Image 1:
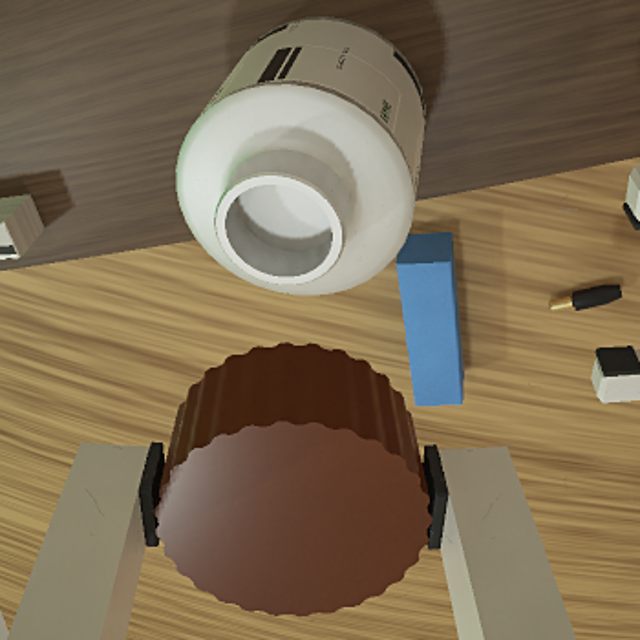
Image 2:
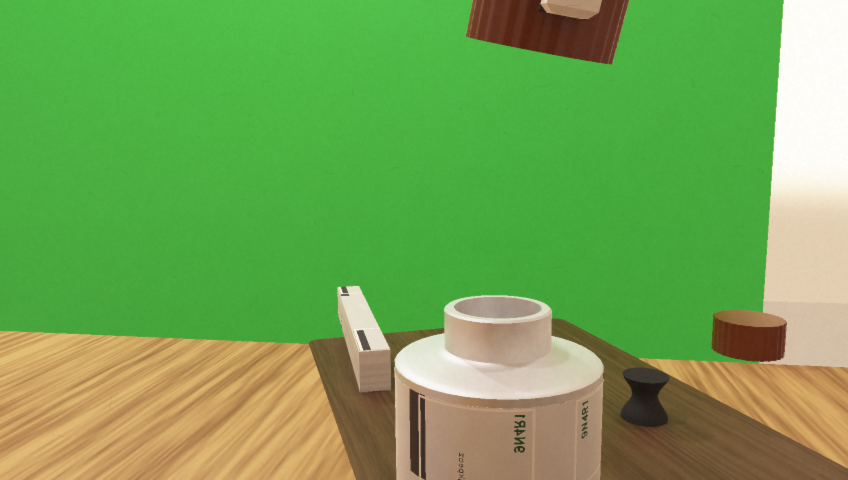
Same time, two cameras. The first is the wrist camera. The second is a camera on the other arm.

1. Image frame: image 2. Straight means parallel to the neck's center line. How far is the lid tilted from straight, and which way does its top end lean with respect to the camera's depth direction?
10 degrees, top end toward the camera
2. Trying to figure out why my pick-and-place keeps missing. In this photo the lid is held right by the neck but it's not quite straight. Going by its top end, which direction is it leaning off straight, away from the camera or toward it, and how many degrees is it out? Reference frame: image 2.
Toward the camera, 10°
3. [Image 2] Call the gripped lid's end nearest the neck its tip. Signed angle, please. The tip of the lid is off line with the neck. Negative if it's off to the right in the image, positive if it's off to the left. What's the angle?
12°
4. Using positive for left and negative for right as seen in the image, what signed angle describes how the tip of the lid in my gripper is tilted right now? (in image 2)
12°
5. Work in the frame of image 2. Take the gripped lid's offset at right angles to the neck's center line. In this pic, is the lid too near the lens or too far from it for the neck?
Too near
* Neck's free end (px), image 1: (278, 232)
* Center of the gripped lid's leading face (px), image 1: (293, 444)
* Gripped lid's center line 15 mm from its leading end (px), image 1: (293, 493)
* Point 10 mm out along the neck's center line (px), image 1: (270, 250)
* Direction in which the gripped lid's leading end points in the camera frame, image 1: [-0.01, -0.27, 0.96]
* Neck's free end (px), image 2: (497, 306)
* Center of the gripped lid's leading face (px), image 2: (538, 50)
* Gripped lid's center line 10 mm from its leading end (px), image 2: (545, 18)
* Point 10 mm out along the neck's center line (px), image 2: (497, 281)
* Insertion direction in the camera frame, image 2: [0.01, 0.99, 0.14]
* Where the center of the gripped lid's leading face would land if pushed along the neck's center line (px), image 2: (533, 323)
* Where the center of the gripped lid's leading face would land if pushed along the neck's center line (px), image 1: (355, 209)
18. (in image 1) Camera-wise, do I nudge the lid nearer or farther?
farther
